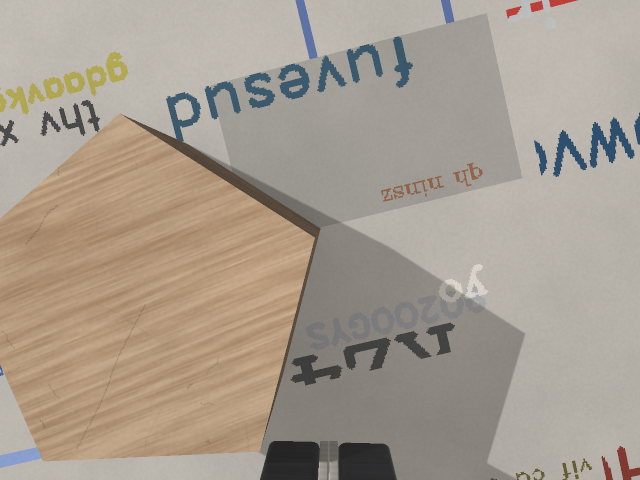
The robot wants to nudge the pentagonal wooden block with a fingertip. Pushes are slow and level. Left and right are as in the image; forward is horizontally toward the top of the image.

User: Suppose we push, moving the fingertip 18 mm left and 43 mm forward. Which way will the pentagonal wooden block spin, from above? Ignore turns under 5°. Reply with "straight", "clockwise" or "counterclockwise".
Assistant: counterclockwise
